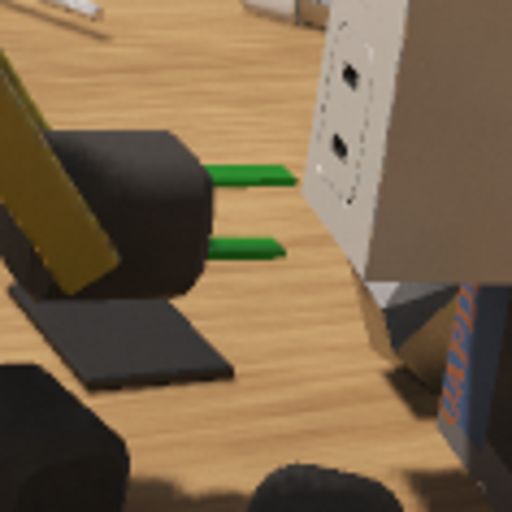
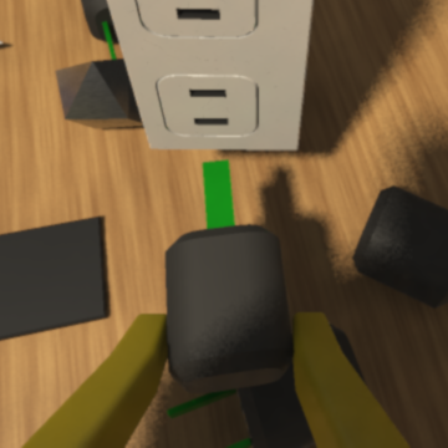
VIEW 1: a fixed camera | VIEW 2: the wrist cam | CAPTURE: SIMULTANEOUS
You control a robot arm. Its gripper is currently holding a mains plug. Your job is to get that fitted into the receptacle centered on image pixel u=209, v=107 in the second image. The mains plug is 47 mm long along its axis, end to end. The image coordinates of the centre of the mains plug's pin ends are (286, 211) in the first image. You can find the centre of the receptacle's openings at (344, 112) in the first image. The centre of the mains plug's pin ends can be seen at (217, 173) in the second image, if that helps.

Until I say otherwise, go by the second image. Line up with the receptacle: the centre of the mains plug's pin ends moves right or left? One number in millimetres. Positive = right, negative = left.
-3
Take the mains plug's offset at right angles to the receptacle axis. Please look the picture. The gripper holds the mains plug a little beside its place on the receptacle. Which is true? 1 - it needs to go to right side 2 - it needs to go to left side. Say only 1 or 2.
2
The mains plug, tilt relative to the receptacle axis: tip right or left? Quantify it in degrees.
7.3 degrees left
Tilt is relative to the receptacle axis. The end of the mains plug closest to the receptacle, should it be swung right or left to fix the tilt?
It should be swung right.
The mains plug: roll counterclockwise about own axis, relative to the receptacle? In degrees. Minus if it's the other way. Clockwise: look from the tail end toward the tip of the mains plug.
0.0
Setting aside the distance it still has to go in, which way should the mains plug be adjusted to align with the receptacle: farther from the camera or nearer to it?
Nearer
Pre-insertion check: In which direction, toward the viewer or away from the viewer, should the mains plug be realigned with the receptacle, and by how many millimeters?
Toward the viewer, 18 mm
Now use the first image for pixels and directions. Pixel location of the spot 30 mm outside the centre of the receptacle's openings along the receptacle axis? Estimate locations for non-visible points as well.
(172, 103)
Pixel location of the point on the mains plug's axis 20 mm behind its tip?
(175, 213)
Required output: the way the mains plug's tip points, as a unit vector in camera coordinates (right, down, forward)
[0.90, 0.07, 0.44]
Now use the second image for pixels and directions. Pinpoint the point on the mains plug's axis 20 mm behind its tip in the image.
(223, 252)
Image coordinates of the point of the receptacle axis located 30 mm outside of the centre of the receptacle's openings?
(201, 234)
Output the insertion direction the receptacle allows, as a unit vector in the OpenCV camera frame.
[-0.02, -0.83, 0.56]
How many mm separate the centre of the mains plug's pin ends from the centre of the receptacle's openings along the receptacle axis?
8 mm
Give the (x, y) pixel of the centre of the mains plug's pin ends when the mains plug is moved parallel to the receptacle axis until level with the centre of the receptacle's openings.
(218, 143)
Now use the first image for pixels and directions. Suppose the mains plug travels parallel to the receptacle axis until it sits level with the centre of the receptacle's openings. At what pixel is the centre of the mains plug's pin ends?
(331, 213)
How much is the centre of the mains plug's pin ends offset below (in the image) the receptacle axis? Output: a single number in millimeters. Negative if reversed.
17
